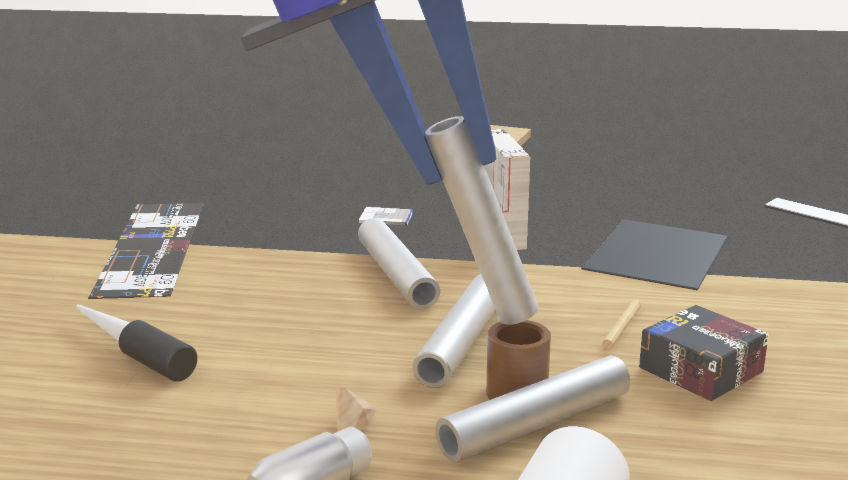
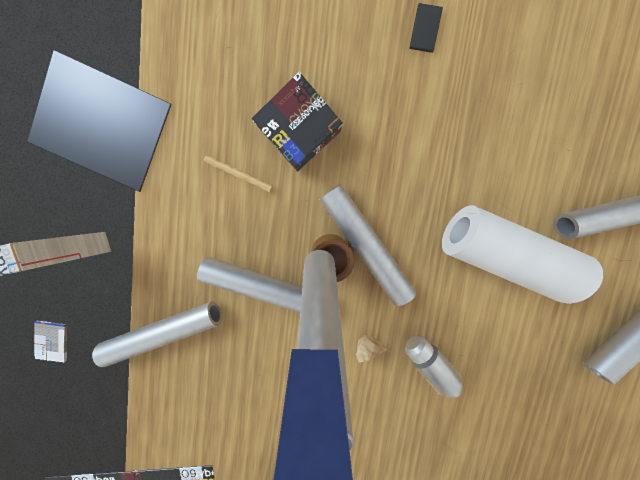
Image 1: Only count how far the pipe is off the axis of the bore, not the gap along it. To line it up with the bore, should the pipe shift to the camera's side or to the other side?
the camera's side

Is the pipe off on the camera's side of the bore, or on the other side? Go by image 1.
the other side

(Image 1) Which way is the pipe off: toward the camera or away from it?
Away from the camera, 8 mm.

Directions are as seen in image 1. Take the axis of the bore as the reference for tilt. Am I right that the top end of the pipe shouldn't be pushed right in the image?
No

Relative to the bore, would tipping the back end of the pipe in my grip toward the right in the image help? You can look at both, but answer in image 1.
Yes
